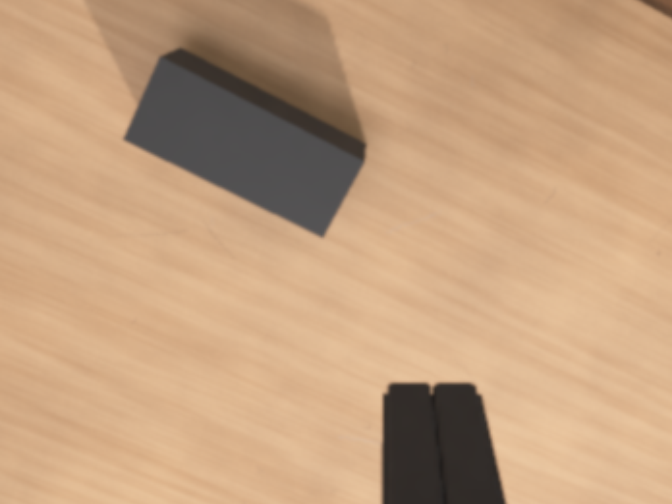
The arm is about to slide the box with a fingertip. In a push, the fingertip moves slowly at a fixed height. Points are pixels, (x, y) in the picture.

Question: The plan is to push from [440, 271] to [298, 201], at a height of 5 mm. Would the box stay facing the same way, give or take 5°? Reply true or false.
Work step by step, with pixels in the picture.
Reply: In the picture, it goes mostly left.
The center of mass is at [251, 141]. Projected to the push's height, it's at [254, 137].
The push's line passes below the center of mass.
Pushing left, below the center of mass, turns it clockwise.
Answer: false
